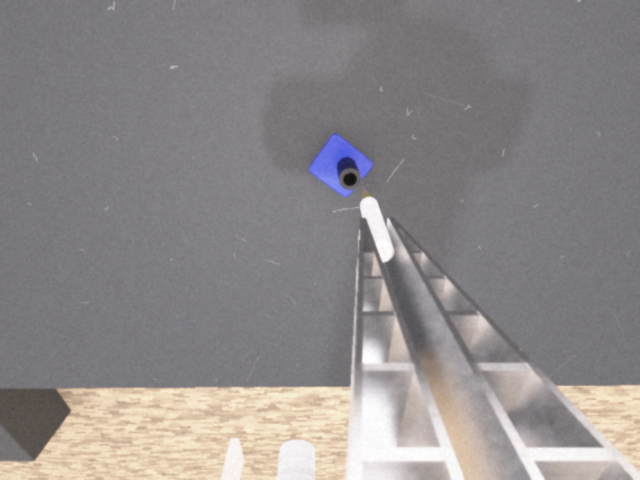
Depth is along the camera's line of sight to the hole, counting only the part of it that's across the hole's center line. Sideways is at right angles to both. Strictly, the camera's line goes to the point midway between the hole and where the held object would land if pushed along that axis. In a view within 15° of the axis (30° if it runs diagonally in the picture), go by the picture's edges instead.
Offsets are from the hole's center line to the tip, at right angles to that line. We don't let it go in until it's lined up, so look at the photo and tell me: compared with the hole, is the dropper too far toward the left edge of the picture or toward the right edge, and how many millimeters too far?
Toward the right edge, 6.0 mm
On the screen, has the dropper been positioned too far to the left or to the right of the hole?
It has been positioned too far to the right.
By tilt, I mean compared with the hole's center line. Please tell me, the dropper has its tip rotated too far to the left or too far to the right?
Too far to the right.
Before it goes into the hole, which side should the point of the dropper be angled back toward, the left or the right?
It should be angled back toward the left.
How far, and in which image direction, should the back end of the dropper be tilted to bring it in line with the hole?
1.7° to the right
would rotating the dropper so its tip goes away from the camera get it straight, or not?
no
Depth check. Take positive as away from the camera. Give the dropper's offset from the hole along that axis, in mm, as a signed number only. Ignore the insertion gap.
+4.4
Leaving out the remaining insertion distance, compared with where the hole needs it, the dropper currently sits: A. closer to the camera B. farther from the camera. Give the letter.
B
